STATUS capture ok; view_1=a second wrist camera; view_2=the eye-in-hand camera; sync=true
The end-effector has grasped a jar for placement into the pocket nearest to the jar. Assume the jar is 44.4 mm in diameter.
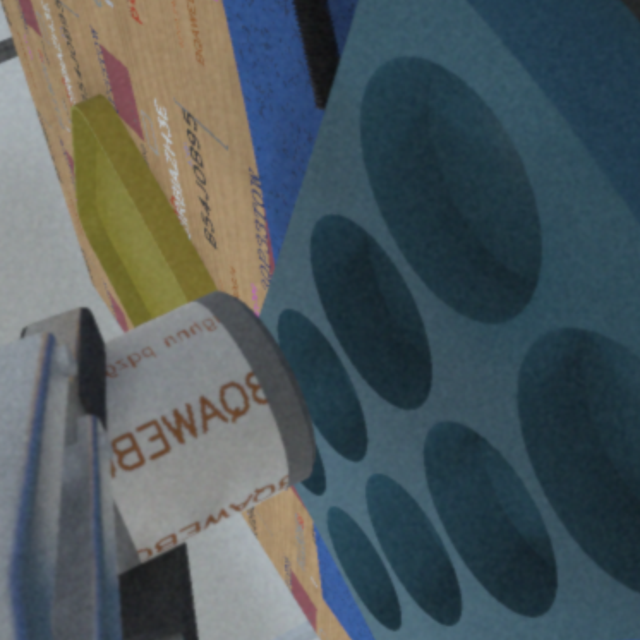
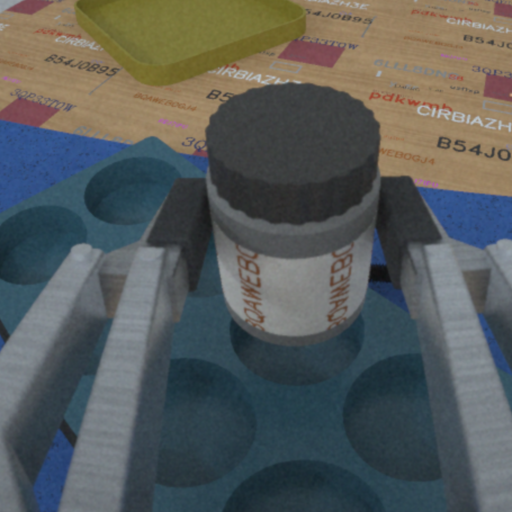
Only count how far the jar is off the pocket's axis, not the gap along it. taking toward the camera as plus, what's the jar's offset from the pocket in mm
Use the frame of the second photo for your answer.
+6.0 mm
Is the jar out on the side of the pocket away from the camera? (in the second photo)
No
